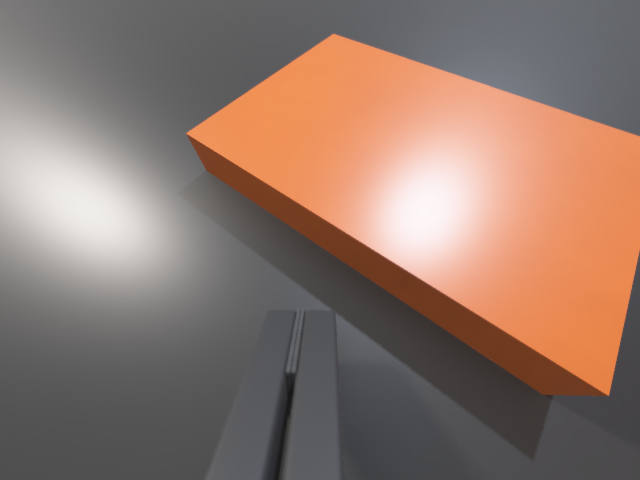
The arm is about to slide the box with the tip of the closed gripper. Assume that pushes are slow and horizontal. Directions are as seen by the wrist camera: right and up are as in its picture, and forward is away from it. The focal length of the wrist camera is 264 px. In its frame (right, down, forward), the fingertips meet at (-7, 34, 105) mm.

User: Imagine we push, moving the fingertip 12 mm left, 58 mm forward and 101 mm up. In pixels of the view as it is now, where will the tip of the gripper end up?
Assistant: (289, 131)

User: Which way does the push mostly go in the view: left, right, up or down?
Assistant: up

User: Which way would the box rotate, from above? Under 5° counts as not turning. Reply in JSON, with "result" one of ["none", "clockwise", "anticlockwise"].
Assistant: {"result": "clockwise"}

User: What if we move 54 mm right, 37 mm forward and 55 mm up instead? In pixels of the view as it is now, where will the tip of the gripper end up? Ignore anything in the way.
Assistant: (408, 201)
